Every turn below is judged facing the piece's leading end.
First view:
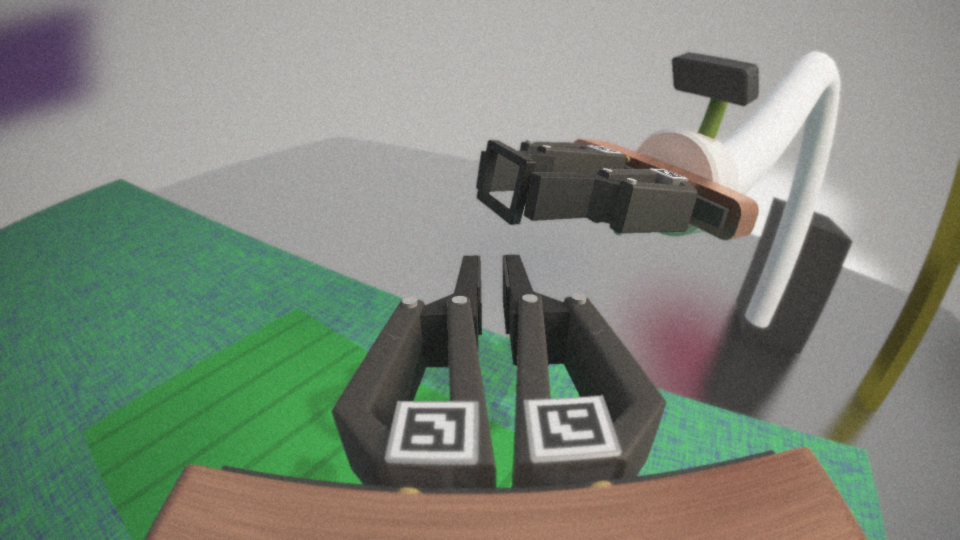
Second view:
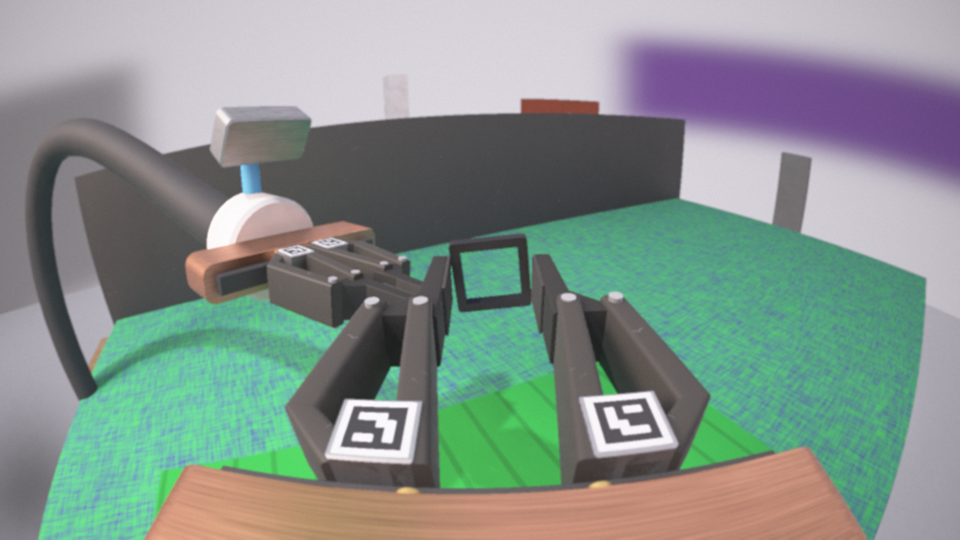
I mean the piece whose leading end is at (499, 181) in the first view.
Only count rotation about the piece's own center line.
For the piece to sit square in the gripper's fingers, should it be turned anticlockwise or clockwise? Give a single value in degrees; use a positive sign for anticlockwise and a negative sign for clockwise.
5
